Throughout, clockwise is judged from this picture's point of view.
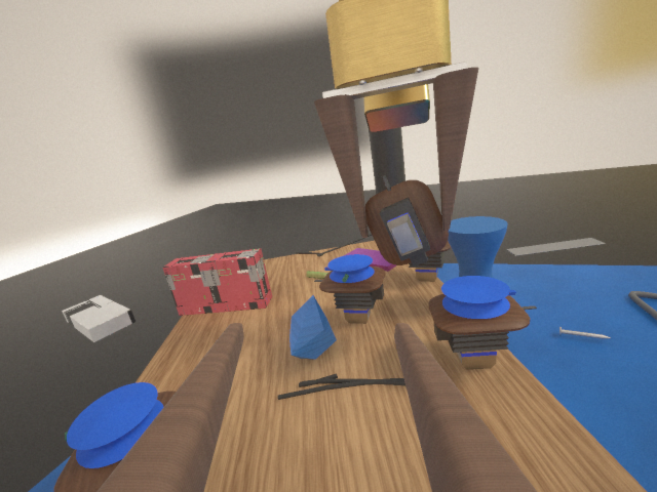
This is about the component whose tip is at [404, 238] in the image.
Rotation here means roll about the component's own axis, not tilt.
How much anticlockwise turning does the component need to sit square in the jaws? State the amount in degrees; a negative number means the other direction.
-18.3
